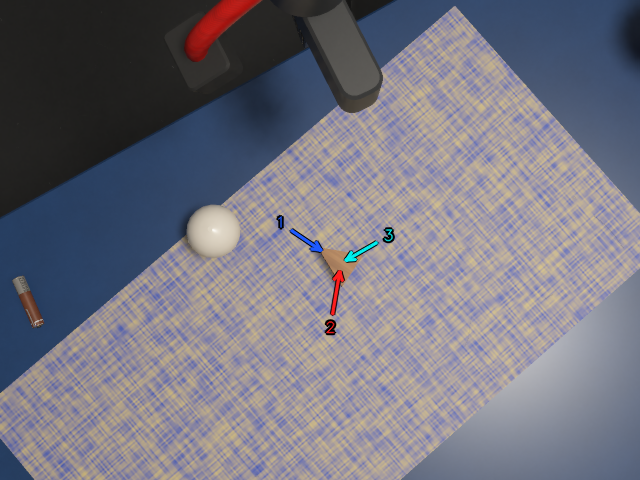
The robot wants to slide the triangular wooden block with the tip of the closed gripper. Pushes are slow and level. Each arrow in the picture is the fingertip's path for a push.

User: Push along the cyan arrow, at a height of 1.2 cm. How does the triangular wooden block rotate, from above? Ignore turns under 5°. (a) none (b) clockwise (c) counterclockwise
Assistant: b
